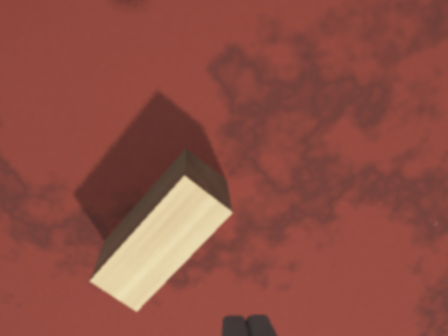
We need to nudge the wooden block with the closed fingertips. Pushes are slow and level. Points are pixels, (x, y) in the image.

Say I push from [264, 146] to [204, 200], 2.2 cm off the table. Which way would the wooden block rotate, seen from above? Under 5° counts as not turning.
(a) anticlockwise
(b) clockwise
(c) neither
c
